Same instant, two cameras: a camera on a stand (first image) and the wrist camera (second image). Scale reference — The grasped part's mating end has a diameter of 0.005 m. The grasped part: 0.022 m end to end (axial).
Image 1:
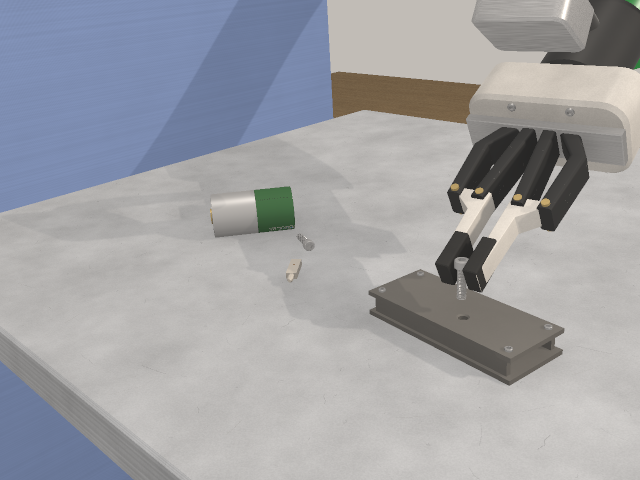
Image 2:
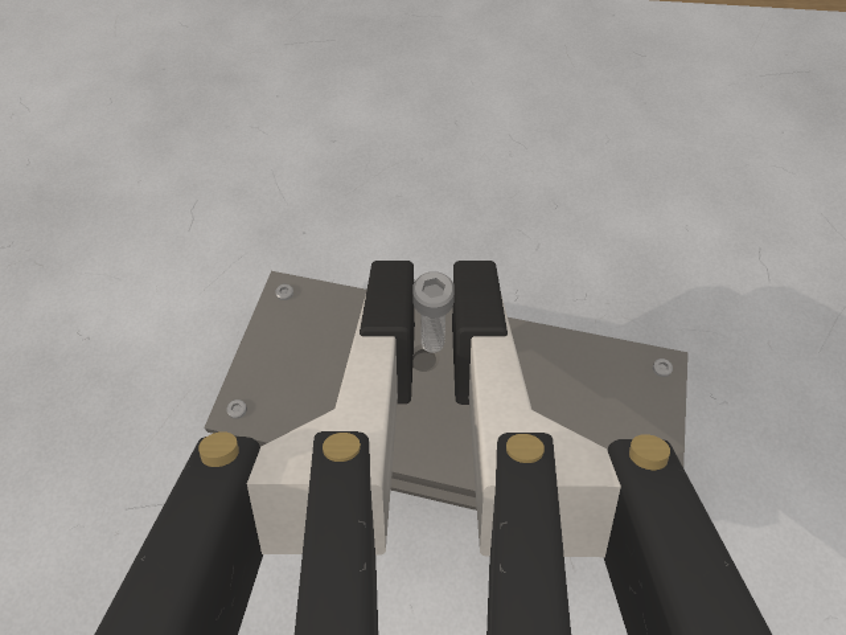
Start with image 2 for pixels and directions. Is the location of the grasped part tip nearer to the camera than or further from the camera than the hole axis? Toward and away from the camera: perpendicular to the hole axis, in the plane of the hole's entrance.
Nearer
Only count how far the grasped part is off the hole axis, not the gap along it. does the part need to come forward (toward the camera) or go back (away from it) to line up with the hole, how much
back, 1 mm
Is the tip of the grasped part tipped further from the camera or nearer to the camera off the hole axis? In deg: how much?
Further, 1°
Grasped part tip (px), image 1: (461,298)
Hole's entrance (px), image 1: (463,317)
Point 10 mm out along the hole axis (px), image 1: (463,299)
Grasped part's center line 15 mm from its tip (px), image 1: (461,271)
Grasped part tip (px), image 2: (432,342)
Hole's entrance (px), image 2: (424,357)
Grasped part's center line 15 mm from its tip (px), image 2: (433,307)
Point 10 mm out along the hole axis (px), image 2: (423,336)
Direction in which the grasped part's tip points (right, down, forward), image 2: [0.01, 0.49, 0.87]
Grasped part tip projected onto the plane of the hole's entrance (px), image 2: (432,363)
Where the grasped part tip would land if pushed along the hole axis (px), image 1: (461,314)
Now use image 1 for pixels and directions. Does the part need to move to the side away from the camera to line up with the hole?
No
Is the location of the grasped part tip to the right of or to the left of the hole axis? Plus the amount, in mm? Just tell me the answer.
Left, 1 mm
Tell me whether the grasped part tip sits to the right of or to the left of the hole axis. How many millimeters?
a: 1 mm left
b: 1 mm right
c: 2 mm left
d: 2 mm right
a
